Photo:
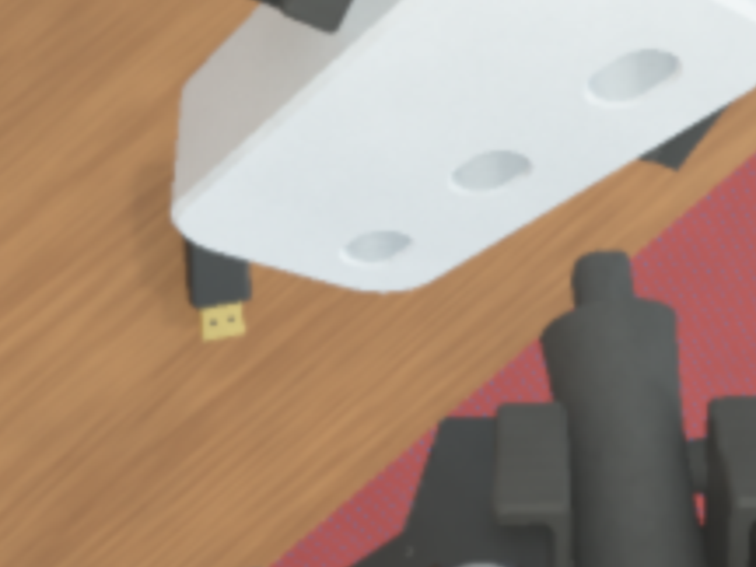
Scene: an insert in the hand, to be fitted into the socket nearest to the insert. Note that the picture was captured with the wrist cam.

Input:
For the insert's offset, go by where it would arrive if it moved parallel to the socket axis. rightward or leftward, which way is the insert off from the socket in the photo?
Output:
leftward

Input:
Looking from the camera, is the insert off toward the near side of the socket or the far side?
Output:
Far side

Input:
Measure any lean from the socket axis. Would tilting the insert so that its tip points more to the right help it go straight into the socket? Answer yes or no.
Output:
yes

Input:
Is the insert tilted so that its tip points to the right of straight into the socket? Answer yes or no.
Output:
no

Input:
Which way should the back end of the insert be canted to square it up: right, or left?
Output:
It should be canted left.

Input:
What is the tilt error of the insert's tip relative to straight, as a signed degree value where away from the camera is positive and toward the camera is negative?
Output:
-4.2°

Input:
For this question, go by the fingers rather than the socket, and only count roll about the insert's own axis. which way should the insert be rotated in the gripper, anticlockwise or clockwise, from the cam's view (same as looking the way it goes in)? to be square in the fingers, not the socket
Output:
anticlockwise

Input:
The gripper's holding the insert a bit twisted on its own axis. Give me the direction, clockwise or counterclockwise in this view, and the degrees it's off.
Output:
Clockwise, 6.1°

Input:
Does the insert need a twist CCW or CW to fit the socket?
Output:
It needs a 34.4° twist CW.

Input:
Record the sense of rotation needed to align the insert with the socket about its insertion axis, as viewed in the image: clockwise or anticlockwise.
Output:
clockwise
